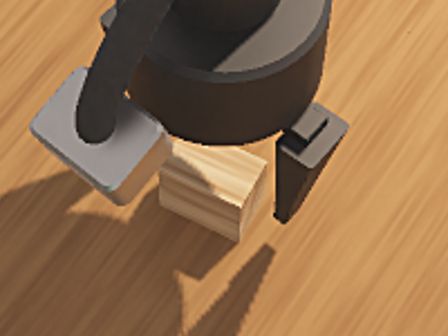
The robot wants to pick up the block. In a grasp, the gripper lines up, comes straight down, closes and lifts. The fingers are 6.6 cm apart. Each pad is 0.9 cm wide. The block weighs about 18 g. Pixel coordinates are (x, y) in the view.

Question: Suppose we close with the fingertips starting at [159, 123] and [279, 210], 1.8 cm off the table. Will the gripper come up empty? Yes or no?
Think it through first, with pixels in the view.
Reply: Way in: clear.
The fingers overlap it by 1.5 cm from their tips.
Width at the pads: 3.9 cm
Once gripped, the pads press on it about 5° from head-on.
Weight: about 18 g
Center of mass: [212, 183], 0.9 cm horizontally from the middle of where it's gripped
The pads can hold that.
Answer: No
